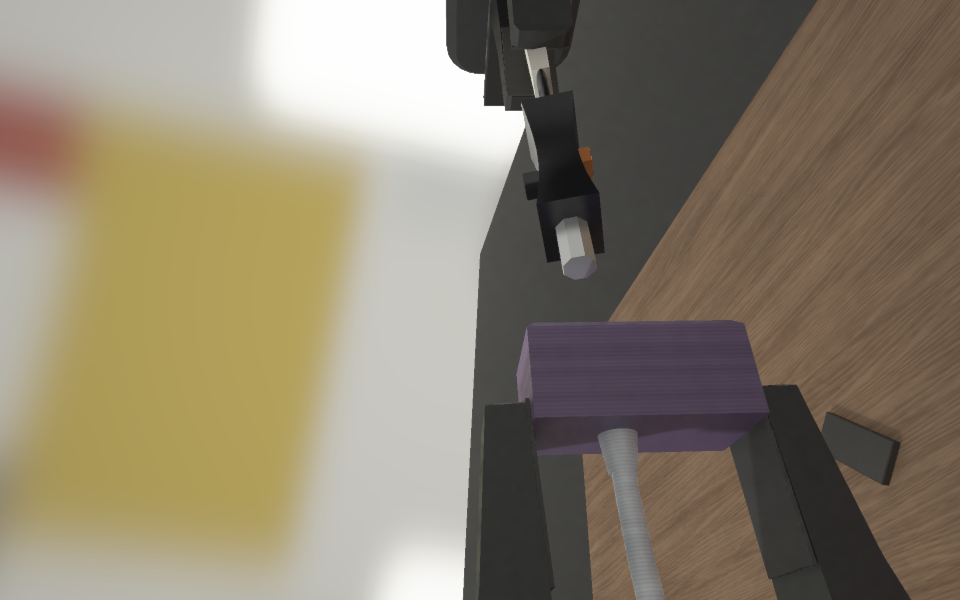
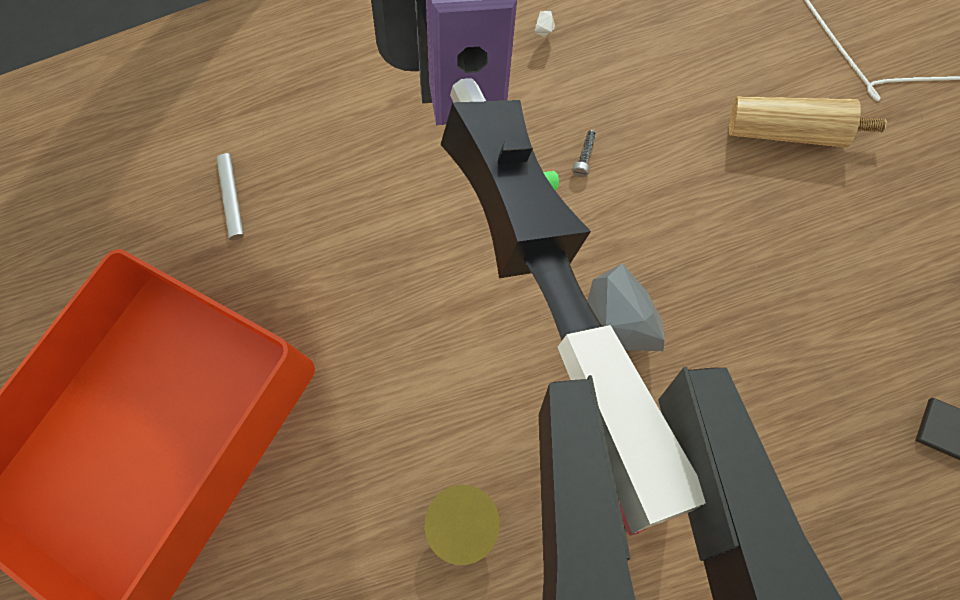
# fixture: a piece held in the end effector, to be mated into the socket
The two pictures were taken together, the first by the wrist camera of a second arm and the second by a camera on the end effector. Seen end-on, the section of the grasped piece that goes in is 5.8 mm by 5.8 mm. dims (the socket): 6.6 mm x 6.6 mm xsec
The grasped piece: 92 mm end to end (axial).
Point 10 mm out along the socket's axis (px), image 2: (479, 91)
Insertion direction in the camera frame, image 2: [-0.15, -0.86, 0.48]
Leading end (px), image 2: (463, 89)
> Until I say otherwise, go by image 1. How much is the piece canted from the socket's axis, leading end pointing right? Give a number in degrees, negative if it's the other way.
2
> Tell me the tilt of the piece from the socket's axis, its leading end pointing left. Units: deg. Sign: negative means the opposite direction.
-2
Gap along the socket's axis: 12.4 mm
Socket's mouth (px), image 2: (472, 60)
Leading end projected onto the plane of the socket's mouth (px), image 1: (588, 331)
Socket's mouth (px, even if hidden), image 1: (603, 342)
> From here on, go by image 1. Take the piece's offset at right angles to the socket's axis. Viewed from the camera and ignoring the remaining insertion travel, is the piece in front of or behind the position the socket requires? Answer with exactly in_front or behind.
in_front
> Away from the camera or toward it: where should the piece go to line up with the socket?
Away from it
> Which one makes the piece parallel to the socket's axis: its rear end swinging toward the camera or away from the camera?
Toward
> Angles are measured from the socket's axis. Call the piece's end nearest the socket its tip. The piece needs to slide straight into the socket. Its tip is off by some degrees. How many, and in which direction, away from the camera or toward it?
11 degrees, toward the camera.
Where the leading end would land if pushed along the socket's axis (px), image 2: (455, 49)
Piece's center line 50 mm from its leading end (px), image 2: (558, 284)
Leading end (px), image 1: (579, 267)
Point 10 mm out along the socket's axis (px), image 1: (595, 291)
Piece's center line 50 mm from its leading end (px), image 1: (547, 109)
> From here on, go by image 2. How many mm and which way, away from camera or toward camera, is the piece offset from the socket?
3.8 mm toward the camera.
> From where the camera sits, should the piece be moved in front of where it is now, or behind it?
behind
